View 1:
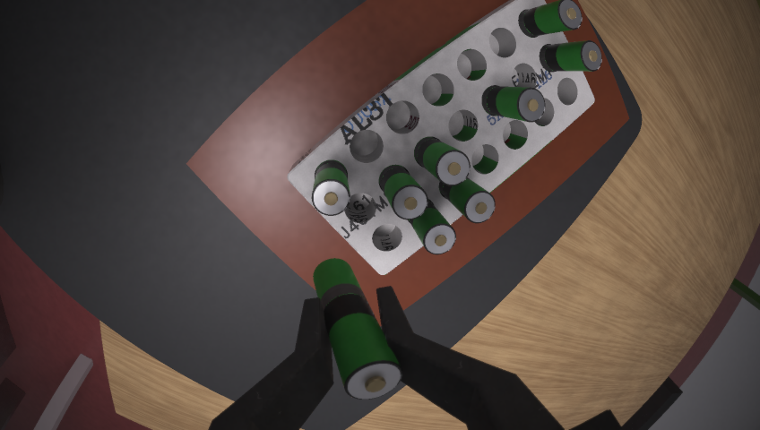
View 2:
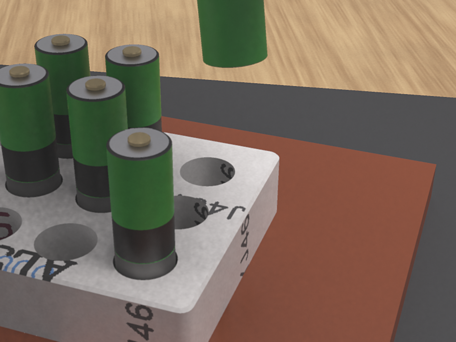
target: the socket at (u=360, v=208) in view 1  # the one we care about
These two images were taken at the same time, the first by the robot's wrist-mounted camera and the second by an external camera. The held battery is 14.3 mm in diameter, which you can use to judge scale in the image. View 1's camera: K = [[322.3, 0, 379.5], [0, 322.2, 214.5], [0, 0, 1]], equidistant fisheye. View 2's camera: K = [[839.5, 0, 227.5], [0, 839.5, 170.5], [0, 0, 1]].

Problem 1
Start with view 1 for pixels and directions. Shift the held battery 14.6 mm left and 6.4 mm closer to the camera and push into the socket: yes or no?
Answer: No. That move goes the wrong way. Tilt the held battery's rear end 10 deg left, pivoting on its tip. Move the held battery 14.6 mm right and 6.4 mm closer to the camera. Then guide it straight in.
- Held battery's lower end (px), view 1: (332, 275)
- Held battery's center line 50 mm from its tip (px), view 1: (374, 382)
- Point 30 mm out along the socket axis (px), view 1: (366, 234)
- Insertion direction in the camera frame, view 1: [-0.14, -0.37, 0.92]
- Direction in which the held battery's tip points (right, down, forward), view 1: [-0.31, -0.35, 0.88]
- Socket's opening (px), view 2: (178, 212)
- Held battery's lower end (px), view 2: (235, 59)
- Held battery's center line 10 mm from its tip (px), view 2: (231, 14)
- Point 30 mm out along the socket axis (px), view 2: (176, 108)
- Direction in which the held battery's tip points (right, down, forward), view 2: [0.09, 0.91, 0.40]
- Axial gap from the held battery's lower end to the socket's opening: 46.3 mm
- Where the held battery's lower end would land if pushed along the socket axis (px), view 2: (232, 230)
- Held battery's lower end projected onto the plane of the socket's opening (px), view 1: (331, 224)
